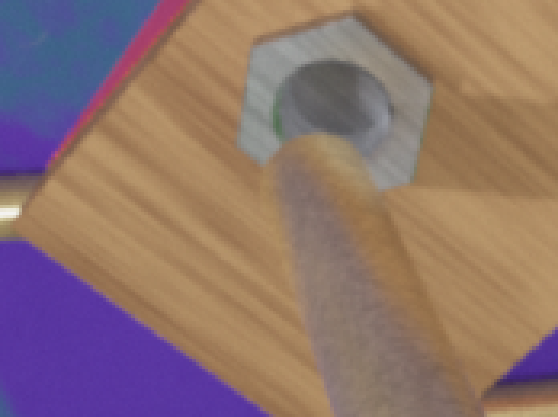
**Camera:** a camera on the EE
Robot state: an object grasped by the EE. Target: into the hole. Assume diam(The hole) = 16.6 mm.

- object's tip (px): [314, 183]
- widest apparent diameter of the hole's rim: 111 px
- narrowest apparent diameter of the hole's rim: 101 px
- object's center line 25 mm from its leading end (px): [351, 274]
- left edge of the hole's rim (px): [279, 104]
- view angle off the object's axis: 31°
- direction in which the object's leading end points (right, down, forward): [-0.30, -0.55, 0.78]
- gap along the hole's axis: 12 mm
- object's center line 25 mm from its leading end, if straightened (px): [294, 263]
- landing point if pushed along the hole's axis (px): [322, 150]
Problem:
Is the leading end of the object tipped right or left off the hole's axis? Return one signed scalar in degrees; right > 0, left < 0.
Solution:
-18
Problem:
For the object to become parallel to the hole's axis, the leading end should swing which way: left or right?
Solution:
right
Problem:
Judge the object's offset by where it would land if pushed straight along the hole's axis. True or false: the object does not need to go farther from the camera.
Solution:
True
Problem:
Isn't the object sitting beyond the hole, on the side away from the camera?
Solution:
Yes
